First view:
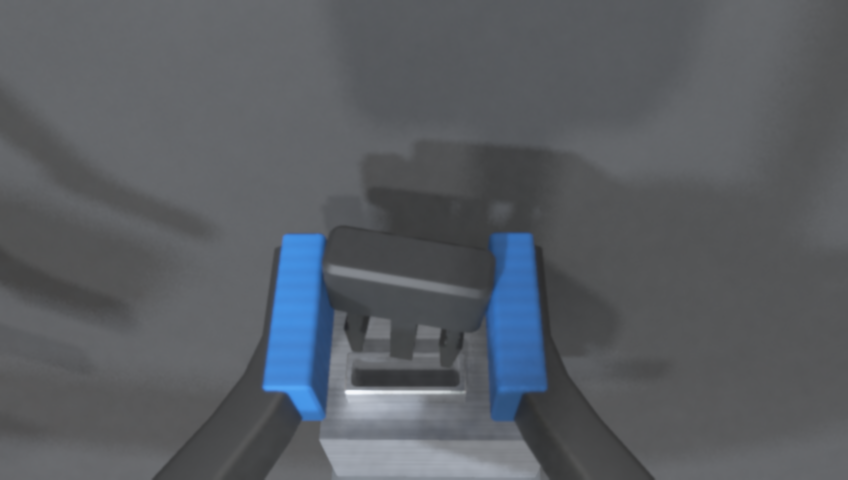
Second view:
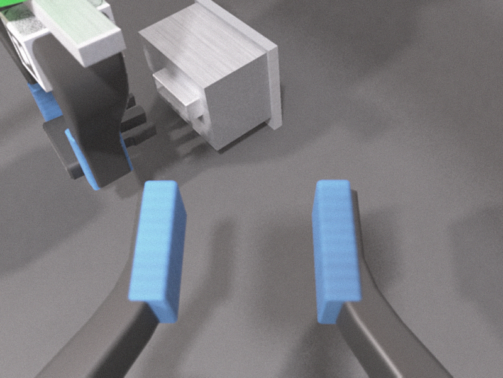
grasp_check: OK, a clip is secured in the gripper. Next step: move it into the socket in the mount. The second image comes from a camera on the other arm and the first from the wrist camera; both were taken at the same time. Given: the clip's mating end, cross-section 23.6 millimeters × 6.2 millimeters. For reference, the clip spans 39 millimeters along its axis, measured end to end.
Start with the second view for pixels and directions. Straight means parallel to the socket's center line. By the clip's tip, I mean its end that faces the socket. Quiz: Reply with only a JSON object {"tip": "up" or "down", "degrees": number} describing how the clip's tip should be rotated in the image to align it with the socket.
{"tip": "up", "degrees": 5}
